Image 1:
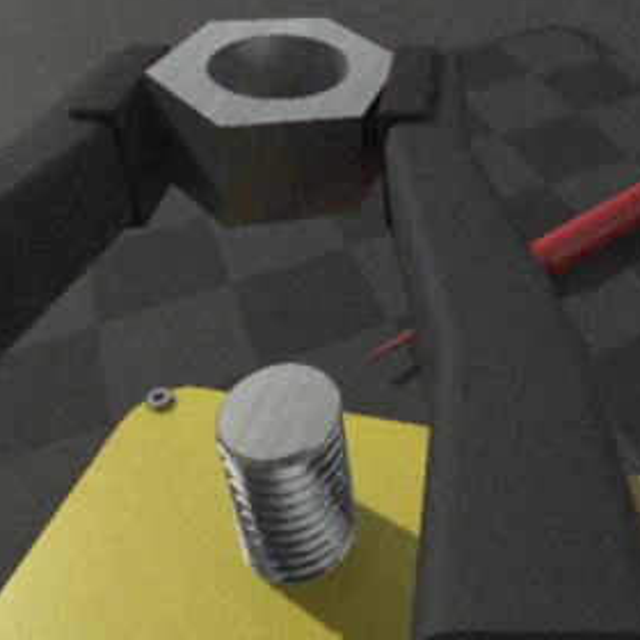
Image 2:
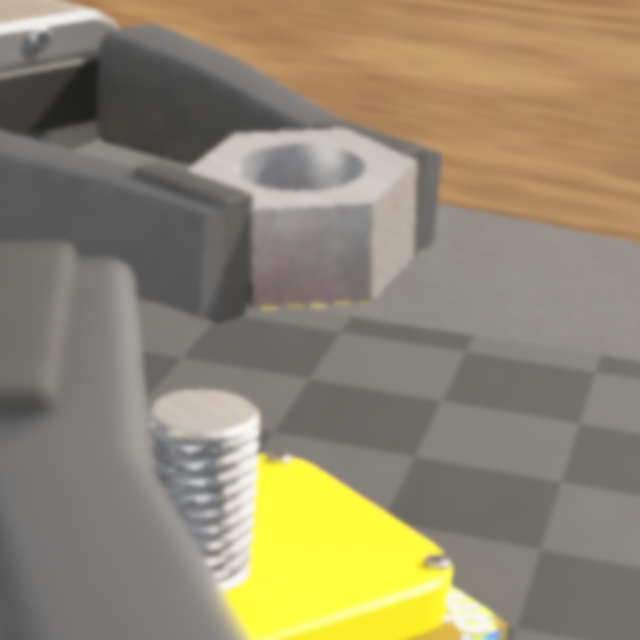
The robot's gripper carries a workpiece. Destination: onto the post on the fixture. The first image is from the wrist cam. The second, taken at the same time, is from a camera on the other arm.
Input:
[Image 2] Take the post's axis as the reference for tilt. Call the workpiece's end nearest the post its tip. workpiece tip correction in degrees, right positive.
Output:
-4.0
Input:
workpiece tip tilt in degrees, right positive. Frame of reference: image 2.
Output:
4.0
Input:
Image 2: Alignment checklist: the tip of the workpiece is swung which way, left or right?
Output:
right
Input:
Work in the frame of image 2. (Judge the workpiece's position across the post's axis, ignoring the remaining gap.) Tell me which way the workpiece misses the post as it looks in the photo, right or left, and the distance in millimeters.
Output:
Right, 15 millimeters
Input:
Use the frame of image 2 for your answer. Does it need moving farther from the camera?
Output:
Yes.
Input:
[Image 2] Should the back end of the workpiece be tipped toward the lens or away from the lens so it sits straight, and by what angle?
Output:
Away from the lens, 4.7°
